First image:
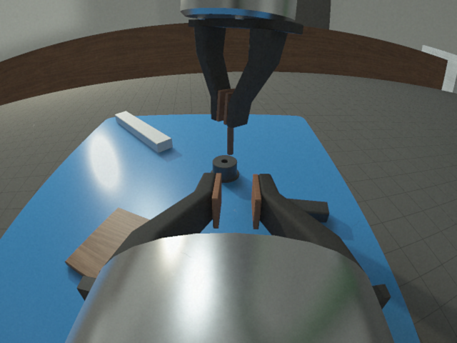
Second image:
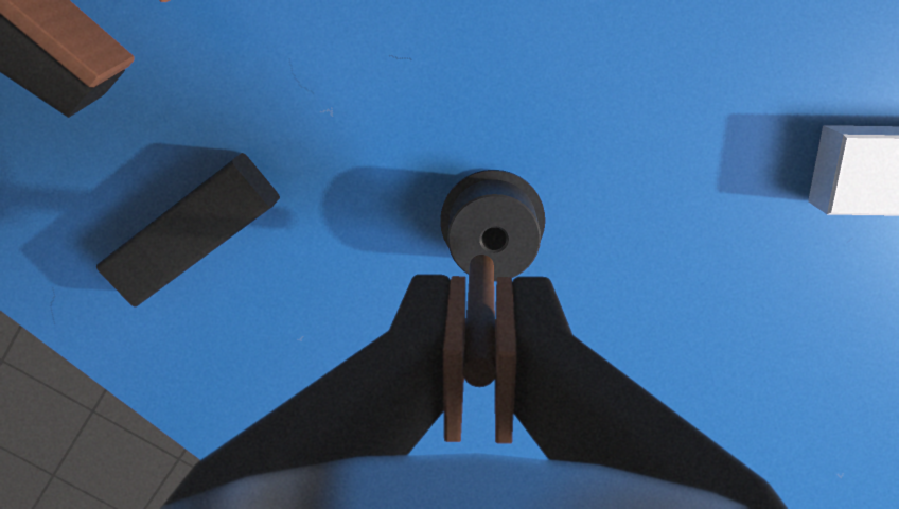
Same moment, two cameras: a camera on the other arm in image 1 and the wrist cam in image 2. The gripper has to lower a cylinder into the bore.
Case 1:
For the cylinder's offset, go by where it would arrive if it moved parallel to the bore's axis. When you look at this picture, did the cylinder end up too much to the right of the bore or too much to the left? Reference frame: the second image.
left

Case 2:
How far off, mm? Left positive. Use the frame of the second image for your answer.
2.9 mm

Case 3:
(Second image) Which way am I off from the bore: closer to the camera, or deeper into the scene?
Deeper into the scene.

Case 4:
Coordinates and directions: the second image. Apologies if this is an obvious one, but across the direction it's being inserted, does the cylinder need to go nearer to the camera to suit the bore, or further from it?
nearer

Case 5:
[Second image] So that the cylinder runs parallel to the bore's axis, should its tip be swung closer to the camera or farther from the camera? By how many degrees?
0°

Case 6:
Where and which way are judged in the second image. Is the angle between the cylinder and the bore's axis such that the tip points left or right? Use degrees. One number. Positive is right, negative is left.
+1
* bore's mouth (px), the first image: (224, 161)
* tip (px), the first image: (230, 153)
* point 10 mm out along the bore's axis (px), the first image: (224, 149)
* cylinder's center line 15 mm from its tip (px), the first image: (230, 136)
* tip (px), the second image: (481, 265)
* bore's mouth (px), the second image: (494, 239)
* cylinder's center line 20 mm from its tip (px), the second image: (480, 307)
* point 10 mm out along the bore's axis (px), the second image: (495, 256)
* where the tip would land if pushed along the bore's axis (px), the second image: (481, 253)
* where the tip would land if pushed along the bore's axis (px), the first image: (230, 160)
